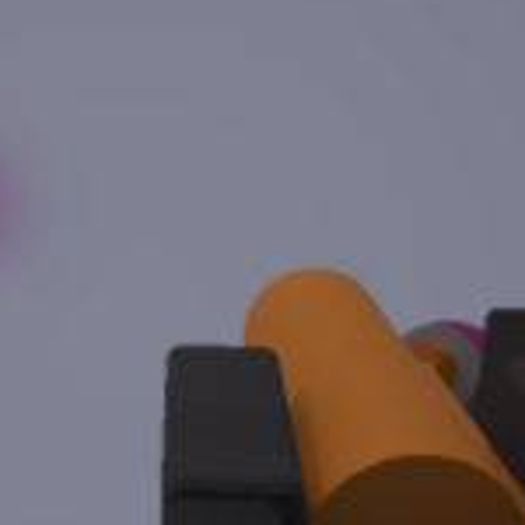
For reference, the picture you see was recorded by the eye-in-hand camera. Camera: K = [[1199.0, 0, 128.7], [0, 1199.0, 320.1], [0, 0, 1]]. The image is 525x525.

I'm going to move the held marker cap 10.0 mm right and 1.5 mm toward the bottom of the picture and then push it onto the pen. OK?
No. Swing the held marker cap's rear end 17° left and 27° toward the top of the picture, pivoting on its leading end. Then make that move, and slide it straight on.
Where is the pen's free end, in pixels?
(421, 356)
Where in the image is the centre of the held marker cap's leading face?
(312, 334)
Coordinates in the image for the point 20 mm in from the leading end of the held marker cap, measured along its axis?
(340, 395)
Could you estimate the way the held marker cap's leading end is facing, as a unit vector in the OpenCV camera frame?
[0.02, -0.26, 0.96]
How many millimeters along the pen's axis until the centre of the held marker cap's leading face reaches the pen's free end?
Unclear from nearly end-on: roughly 0 to 12 mm. A side view would help.
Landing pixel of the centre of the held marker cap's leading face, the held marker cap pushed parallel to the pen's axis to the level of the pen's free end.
(330, 348)
